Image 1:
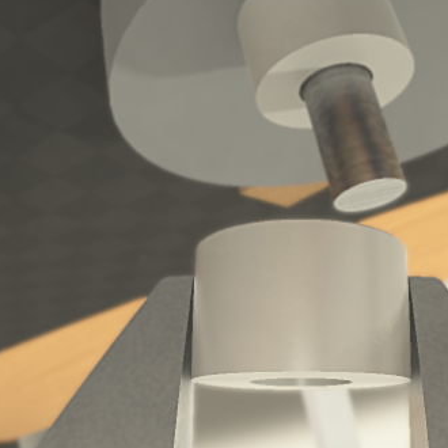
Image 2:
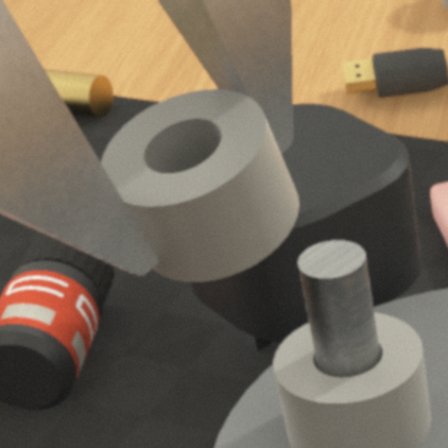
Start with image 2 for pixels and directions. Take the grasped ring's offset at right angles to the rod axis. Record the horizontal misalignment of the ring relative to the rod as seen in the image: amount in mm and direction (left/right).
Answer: 16 mm left

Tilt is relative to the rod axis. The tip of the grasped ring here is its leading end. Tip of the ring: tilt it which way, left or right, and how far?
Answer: 10° to the left

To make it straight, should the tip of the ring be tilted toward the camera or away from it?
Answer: The tip should be tilted 9° toward the camera.
